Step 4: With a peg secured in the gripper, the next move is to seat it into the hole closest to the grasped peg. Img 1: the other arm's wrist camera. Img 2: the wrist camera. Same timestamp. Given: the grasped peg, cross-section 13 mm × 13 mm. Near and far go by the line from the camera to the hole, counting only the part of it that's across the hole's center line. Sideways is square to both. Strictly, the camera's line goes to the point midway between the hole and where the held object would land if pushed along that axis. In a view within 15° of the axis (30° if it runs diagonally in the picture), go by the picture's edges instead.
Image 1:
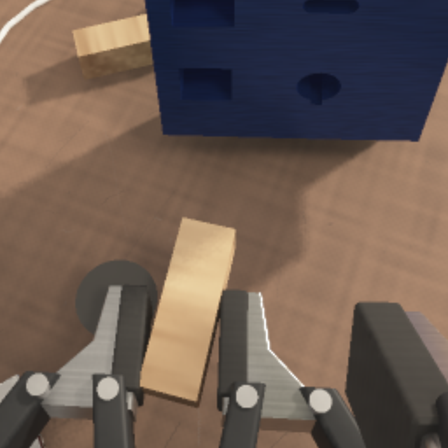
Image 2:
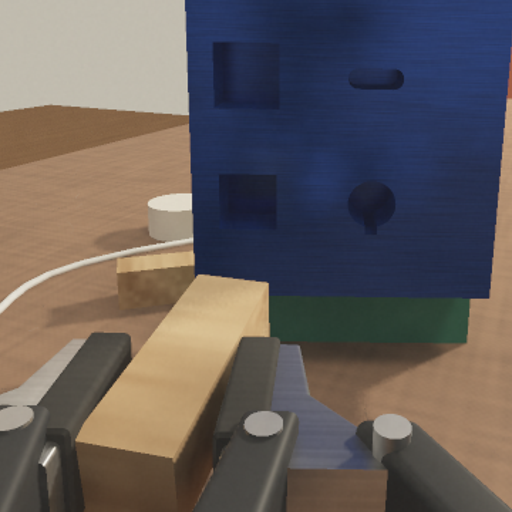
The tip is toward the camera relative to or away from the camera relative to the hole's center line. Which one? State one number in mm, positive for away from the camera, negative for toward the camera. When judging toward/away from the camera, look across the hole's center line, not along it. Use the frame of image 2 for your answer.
7.2
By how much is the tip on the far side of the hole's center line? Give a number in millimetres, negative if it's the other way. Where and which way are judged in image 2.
7.2
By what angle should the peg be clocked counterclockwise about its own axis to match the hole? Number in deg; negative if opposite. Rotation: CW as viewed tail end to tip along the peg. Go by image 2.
1.1
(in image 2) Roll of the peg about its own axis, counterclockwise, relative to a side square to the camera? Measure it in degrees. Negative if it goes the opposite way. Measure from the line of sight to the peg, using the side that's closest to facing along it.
27.6
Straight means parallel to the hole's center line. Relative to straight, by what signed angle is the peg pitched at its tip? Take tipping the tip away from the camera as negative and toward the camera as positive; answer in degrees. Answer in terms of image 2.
+11.4°
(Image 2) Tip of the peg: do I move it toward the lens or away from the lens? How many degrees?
Away from the lens, 11.4°
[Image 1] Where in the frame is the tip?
(209, 232)
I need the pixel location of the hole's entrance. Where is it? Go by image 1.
(205, 84)
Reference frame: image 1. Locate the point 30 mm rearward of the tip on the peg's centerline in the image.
(179, 356)
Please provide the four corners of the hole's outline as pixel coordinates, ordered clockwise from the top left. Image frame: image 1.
(178, 67), (231, 68), (231, 101), (181, 99)
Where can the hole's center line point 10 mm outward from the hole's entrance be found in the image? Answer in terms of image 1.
(203, 114)
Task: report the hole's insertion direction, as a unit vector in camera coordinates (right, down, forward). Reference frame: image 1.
[0.07, -0.79, 0.61]
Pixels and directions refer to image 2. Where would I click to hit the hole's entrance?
(248, 202)
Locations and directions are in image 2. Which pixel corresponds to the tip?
(234, 309)
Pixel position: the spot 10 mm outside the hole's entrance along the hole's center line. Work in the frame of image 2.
(242, 214)
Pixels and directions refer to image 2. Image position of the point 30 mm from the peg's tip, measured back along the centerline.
(159, 434)
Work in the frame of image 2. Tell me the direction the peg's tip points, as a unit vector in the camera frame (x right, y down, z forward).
[0.17, -0.35, 0.92]
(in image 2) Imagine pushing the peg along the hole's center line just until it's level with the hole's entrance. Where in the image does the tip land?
(259, 236)
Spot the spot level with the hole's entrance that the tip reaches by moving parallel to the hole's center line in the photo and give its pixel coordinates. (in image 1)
(216, 104)
